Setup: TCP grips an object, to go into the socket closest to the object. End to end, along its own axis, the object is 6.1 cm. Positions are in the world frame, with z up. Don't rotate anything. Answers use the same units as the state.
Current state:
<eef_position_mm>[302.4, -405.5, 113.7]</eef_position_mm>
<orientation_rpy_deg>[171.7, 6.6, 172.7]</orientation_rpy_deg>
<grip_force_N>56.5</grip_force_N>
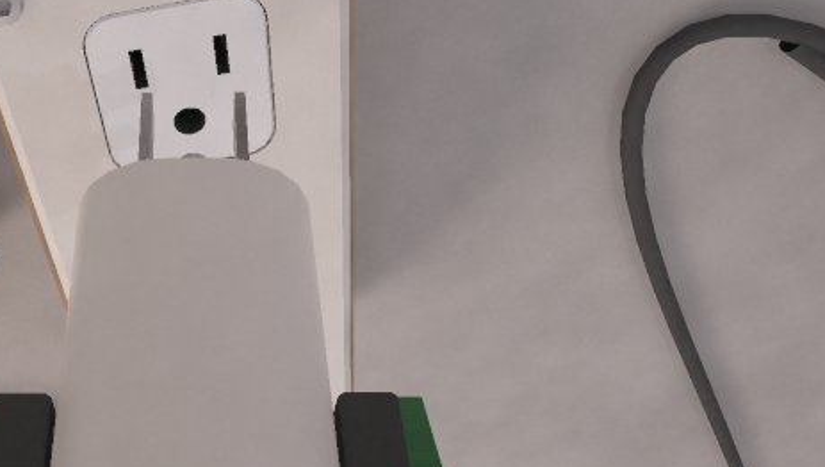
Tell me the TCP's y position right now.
-405.5 mm
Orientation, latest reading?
[171.7, 6.6, 172.7]
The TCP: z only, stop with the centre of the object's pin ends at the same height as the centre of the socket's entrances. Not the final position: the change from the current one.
[0.0, 0.0, -11.5]
